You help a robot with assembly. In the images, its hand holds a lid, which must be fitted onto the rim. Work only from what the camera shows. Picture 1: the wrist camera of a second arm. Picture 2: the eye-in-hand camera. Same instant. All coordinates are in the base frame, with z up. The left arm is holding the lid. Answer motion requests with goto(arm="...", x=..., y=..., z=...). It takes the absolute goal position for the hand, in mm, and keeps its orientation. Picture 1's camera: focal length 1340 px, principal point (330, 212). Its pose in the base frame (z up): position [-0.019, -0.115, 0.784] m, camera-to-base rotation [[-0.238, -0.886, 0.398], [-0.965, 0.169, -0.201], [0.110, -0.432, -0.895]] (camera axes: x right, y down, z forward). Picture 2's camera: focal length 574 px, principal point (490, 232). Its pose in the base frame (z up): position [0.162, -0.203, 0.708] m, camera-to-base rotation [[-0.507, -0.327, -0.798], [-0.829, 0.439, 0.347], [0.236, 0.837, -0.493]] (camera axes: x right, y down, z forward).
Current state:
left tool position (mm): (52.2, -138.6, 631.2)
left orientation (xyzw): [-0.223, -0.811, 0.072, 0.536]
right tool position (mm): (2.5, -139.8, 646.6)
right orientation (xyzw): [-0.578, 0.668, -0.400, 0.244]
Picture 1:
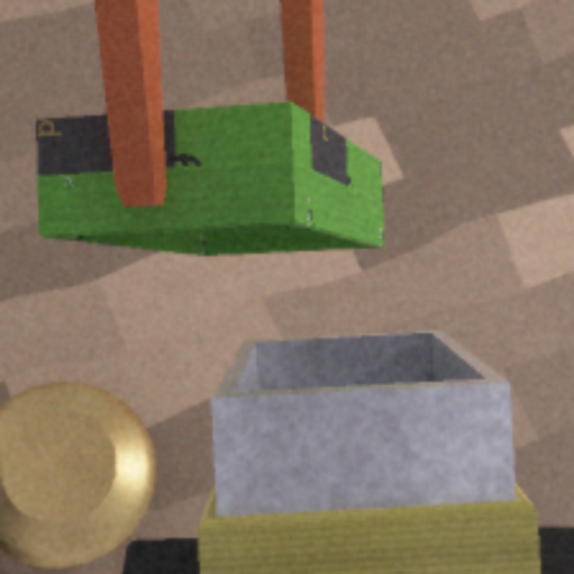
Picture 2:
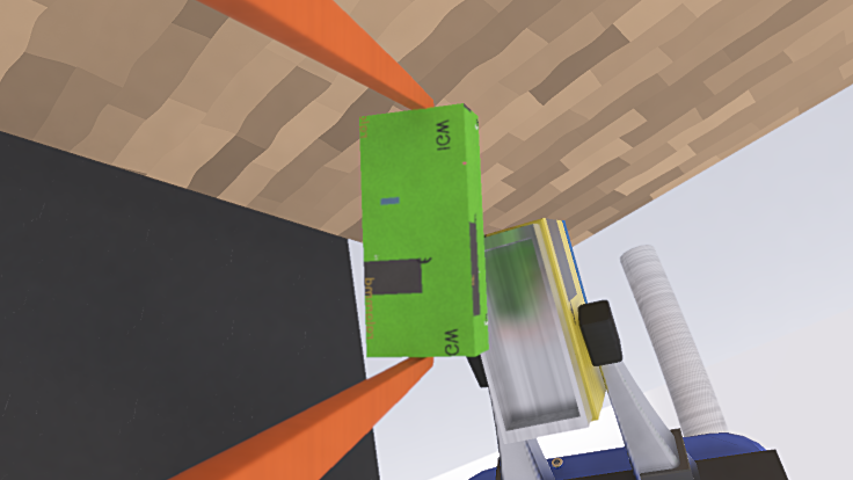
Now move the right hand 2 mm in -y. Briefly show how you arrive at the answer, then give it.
Now at (2.5, -139.8, 646.6)
Move by (0.0, -2.0, 0.0)
x: 2.5 + 0.0 = 2.5
y: -139.8 - 2.0 = -141.8
z: 646.6 + 0.0 = 646.6
So: goto(arm="right", x=2.5, y=-141.8, z=646.6)
